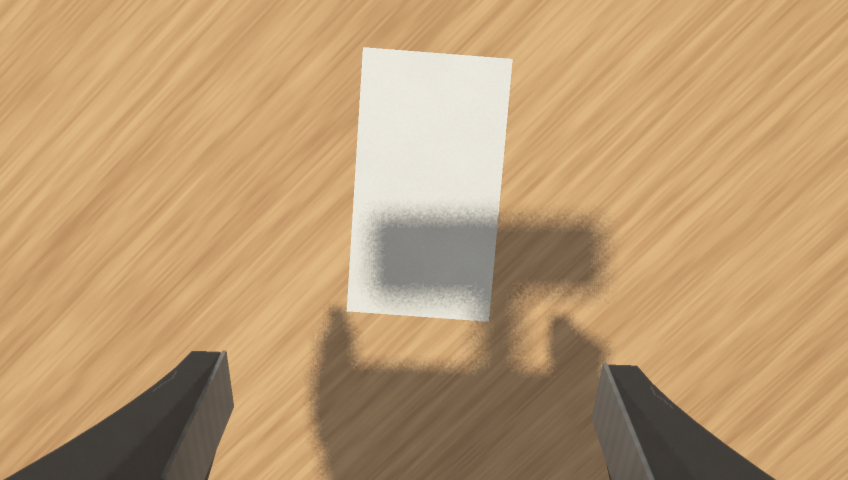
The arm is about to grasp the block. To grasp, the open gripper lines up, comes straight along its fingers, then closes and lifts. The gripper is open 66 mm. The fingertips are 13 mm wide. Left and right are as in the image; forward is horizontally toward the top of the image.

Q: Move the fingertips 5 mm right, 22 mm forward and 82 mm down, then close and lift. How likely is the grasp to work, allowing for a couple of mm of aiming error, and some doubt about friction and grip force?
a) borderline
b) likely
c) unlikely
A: b
